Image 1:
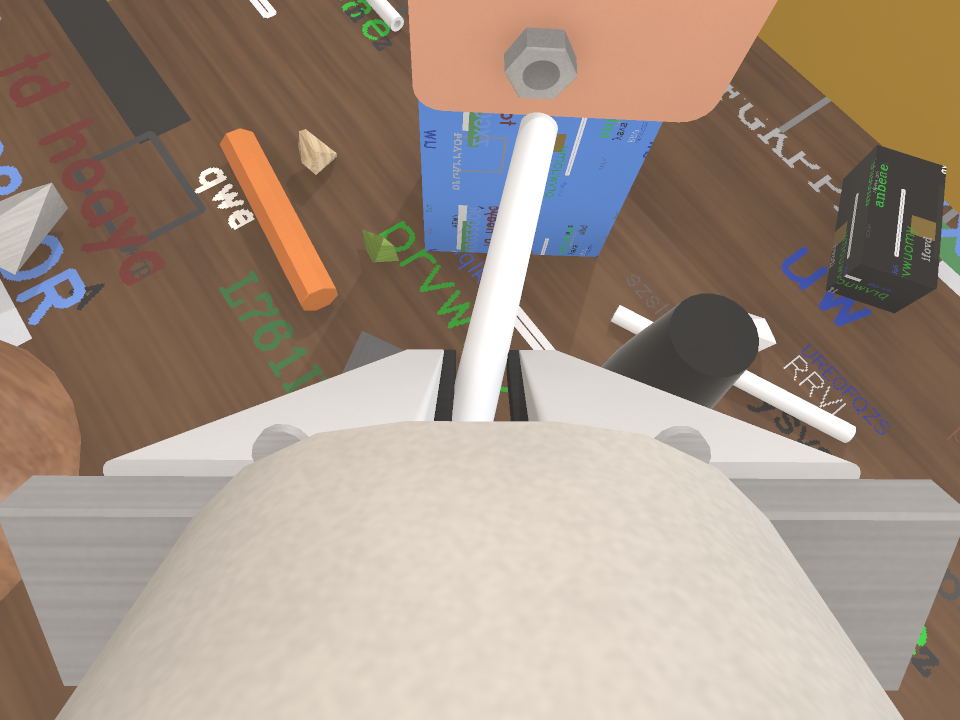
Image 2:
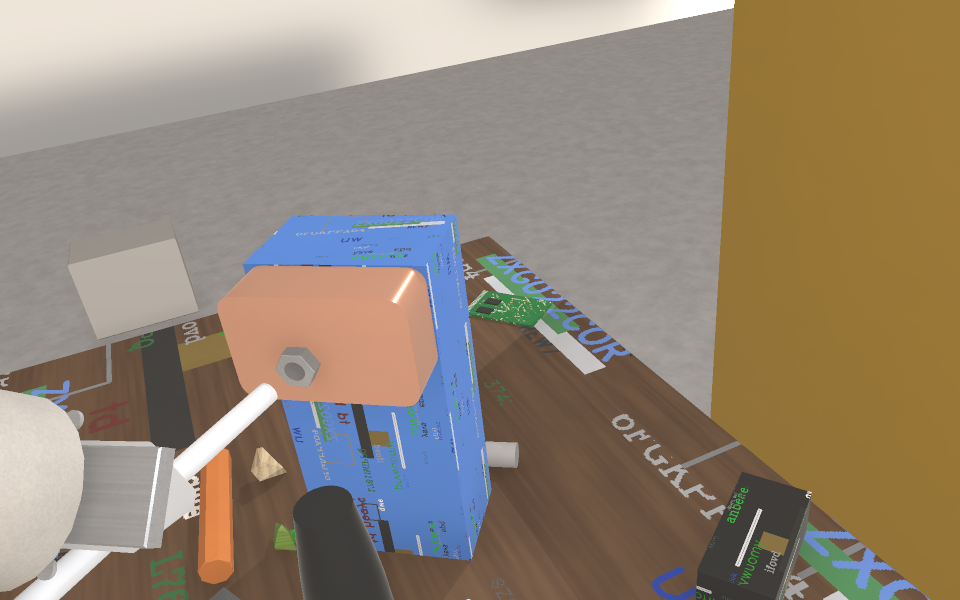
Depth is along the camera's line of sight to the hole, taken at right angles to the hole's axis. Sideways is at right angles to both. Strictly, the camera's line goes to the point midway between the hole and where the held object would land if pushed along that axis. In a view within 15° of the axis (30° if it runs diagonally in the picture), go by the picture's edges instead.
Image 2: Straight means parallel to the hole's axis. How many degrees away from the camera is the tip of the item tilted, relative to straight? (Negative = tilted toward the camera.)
-7.8°
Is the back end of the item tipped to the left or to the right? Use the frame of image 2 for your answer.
left
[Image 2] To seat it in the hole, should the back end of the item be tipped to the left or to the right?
right
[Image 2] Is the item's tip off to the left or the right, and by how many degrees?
The right, 9.6°
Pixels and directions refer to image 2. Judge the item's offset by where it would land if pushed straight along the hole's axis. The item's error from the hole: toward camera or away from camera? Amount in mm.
Toward camera, 1 mm.
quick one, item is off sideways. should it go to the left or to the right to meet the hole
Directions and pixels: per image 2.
to the right
